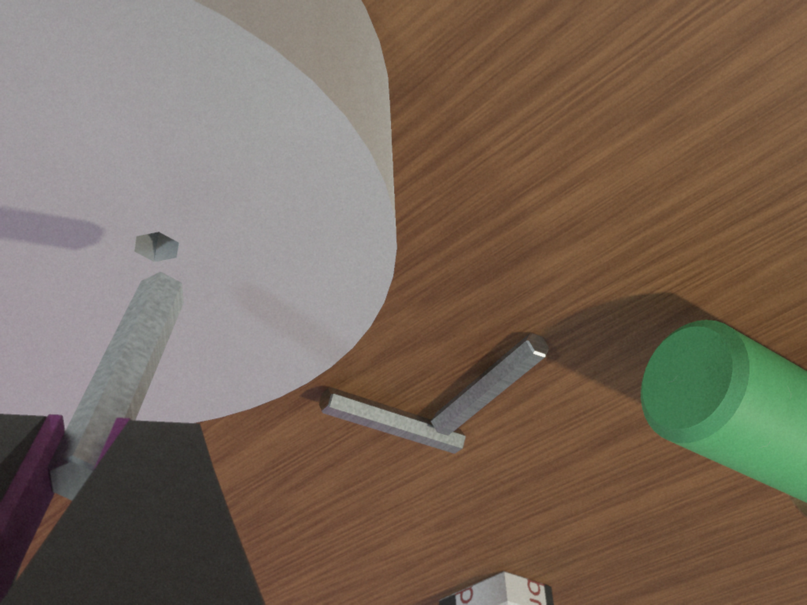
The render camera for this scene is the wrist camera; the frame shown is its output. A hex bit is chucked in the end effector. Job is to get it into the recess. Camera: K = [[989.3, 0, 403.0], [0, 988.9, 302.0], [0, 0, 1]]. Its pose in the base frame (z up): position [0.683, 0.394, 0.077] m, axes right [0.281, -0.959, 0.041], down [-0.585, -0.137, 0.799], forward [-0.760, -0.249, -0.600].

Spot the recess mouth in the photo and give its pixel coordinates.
[156, 247]

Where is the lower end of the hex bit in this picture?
[163, 290]

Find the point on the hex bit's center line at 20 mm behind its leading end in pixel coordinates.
[119, 387]

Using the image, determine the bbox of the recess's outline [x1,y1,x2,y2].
[134, 232, 178, 261]

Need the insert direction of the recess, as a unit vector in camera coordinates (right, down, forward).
[-0.04, -0.80, 0.60]

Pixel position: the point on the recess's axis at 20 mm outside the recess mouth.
[137, 380]

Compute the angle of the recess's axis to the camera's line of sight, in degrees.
51

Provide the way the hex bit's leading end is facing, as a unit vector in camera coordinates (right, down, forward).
[0.01, -0.50, 0.87]

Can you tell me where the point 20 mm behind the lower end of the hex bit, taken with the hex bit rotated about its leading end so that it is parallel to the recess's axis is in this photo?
[143, 438]

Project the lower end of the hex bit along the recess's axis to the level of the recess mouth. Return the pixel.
[170, 231]

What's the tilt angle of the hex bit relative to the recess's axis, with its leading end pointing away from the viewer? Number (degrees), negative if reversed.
+22

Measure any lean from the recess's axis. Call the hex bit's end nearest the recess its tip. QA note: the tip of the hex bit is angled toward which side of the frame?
Right

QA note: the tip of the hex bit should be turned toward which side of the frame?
Left

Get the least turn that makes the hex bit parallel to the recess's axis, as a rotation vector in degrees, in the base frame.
[9, -21, 0]

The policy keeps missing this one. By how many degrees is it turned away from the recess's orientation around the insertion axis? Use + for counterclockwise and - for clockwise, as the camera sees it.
13°

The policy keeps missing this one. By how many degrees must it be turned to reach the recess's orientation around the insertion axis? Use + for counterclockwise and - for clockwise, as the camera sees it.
-13°

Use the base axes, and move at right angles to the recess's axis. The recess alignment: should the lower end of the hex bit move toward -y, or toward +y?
+y

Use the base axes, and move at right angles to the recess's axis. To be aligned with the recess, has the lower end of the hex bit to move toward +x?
No

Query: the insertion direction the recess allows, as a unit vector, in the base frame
[0.00, 0.00, -1.00]

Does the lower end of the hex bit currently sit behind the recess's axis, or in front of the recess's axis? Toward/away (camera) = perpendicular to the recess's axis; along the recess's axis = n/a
In front

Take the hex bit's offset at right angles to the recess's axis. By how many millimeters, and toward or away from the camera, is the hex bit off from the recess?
3 mm toward the camera.

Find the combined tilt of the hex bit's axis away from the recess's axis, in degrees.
23
